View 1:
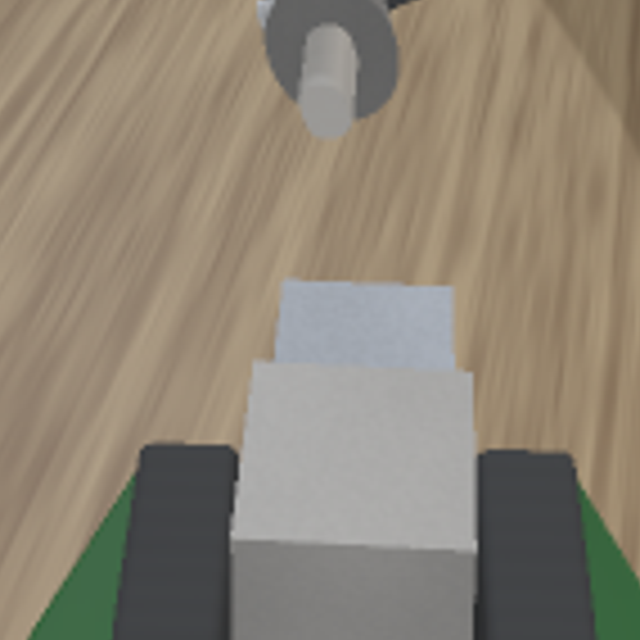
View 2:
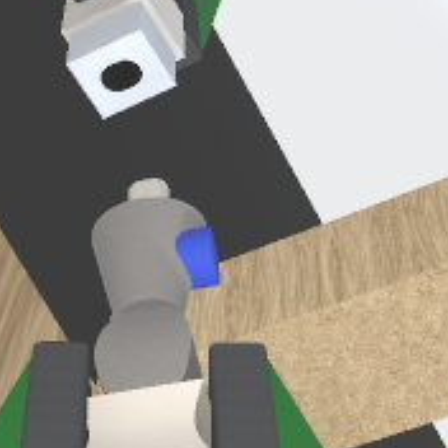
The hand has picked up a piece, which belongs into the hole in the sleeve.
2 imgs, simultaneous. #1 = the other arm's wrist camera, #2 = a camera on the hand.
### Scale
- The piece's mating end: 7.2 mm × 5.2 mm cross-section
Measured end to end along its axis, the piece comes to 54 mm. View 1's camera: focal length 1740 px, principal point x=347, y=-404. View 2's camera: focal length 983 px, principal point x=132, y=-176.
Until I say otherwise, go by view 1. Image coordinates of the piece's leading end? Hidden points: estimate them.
x=325, y=112
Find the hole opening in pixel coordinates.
x=367, y=355
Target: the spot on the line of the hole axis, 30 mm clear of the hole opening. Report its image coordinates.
x=378, y=139
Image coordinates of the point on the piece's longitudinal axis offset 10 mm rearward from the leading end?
x=331, y=53
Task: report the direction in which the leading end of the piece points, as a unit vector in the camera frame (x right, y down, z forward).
[-0.06, 0.38, -0.92]
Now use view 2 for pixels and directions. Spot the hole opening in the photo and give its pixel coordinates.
x=121, y=76
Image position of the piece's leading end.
x=148, y=191
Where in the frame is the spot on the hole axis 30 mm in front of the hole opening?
x=114, y=177
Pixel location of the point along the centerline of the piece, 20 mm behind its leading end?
x=149, y=278
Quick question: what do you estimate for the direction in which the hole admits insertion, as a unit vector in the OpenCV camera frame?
[0.03, -0.35, 0.94]
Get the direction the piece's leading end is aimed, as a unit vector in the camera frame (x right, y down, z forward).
[0.01, -0.33, 0.94]
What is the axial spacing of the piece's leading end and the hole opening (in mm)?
29
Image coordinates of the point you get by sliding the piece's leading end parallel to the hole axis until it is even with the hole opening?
x=150, y=90
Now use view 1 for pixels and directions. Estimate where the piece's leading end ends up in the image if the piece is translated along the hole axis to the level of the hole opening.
x=304, y=321
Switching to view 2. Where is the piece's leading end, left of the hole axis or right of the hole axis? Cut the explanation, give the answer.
Right
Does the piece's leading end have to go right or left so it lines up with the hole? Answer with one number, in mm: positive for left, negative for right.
6
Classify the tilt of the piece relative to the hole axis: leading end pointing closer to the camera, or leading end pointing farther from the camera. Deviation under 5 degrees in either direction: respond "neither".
neither
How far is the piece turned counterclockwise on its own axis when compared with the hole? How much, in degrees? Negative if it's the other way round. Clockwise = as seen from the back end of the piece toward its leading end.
-16
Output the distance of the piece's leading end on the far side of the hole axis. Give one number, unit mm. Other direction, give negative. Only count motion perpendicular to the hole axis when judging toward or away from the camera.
3
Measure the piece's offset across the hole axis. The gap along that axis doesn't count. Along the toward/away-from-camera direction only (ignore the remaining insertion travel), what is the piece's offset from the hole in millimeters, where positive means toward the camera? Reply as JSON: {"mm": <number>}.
{"mm": -3}
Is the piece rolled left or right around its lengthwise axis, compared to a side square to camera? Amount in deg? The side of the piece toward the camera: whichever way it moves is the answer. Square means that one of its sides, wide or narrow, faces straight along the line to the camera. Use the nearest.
13 degrees left
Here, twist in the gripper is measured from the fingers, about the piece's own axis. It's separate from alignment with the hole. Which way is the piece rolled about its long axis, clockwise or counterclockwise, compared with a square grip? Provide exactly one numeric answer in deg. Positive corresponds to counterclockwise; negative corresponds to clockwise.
13
